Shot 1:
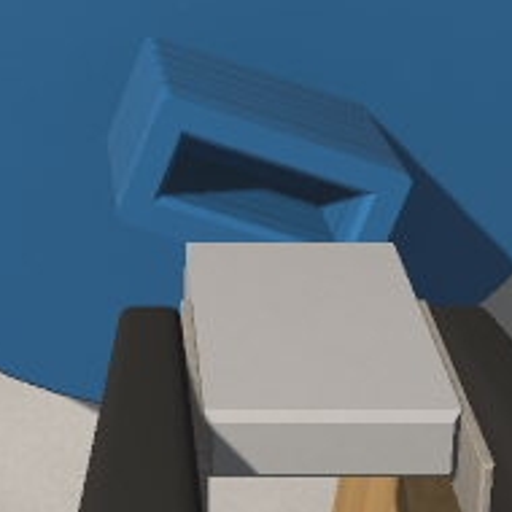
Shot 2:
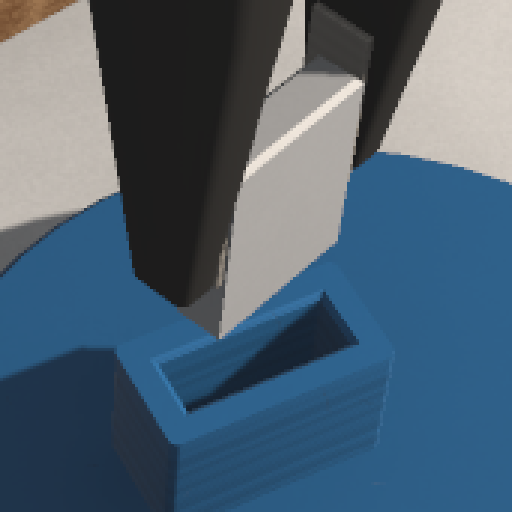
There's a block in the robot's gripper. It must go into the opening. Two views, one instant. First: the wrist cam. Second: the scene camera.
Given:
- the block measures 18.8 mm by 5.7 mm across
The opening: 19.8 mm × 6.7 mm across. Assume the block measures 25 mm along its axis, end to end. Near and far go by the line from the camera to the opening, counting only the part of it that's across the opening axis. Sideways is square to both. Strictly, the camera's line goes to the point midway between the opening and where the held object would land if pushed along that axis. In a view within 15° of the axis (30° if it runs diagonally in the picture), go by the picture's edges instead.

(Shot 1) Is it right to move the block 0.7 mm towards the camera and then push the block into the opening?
No. Tilt the block's rear end 4° right, pivoting on its leading end. Roll it 20° clockwise, as seen from its rear end. Then make that move, and guide it straight in.
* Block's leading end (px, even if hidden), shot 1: (287, 267)
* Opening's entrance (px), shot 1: (265, 198)
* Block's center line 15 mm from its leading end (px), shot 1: (312, 366)
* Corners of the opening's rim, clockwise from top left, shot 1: (185, 139), (367, 198), (342, 255), (161, 198)
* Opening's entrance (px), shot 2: (255, 351)
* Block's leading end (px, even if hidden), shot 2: (257, 279)
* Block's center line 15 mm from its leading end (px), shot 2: (270, 182)
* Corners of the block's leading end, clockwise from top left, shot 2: (185, 314), (296, 223), (327, 245), (217, 337)
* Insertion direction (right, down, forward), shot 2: [-0.01, 0.55, 0.83]
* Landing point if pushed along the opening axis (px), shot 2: (250, 346)
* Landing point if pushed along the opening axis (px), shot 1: (263, 206)
